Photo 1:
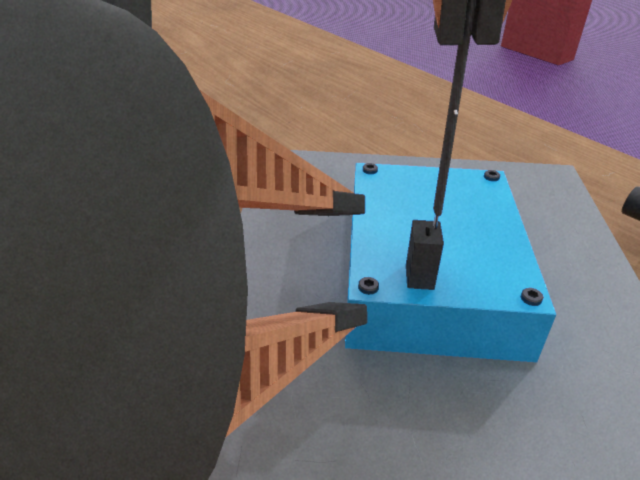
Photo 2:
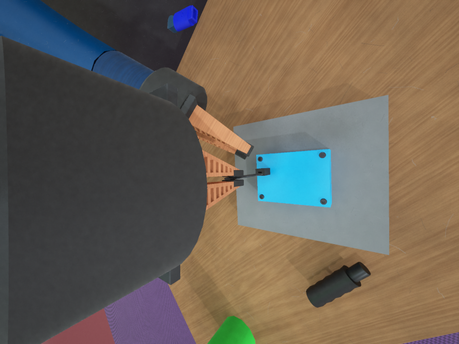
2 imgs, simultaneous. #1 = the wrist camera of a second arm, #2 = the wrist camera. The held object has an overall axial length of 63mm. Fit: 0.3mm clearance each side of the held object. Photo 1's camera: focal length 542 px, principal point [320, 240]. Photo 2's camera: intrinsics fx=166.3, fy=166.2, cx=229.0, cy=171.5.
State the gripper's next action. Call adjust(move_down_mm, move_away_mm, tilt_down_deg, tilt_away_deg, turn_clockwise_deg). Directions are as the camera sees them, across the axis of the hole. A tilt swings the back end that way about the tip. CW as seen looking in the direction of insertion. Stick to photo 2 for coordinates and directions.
adjust(-2.2, 1.4, 1, 1, -2)
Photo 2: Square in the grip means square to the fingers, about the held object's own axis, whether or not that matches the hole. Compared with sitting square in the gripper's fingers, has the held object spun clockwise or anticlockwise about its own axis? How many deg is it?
Unclear from this view: probably between 18° clockwise and 10° anticlockwise. I'd look again from closer, or from another side.
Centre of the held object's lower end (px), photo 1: [435, 225]
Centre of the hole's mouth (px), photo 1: [427, 231]
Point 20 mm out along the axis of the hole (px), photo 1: [439, 167]
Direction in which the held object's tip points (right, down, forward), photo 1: [0.00, 0.80, 0.61]
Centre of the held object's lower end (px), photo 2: [261, 174]
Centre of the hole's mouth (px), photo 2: [259, 172]
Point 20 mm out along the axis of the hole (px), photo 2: [251, 173]
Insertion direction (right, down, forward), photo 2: [0.57, -0.07, 0.82]
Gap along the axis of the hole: 0.9 mm
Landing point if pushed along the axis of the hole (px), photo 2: [261, 174]
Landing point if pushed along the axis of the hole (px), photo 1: [434, 228]
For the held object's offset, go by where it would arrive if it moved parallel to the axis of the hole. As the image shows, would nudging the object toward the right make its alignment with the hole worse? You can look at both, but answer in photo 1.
Yes
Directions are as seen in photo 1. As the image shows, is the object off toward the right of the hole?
Yes
